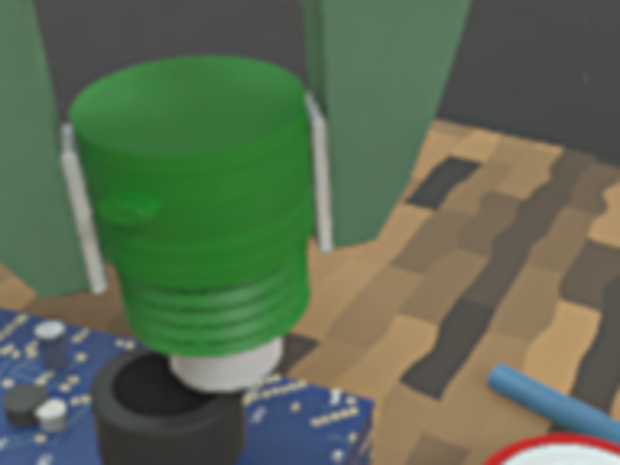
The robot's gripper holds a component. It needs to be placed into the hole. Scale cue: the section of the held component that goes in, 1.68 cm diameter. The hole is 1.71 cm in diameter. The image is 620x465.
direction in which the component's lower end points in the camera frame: [0.00, 0.82, 0.58]
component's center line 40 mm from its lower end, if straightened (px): (215, 112)
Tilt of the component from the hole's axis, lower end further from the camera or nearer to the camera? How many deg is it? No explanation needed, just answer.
further, 3 degrees
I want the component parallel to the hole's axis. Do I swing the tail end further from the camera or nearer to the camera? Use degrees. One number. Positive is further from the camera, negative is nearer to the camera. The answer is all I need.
3
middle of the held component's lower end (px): (227, 355)
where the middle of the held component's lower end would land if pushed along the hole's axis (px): (228, 378)
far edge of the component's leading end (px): (223, 323)
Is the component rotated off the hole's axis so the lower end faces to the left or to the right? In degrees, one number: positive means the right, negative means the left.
4
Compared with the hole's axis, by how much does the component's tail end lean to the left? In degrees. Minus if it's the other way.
4
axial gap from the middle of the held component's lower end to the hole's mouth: 4.5 mm
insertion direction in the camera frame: [-0.06, 0.85, 0.53]
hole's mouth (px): (168, 381)
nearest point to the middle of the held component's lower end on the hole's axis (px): (166, 358)
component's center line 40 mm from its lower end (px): (193, 119)
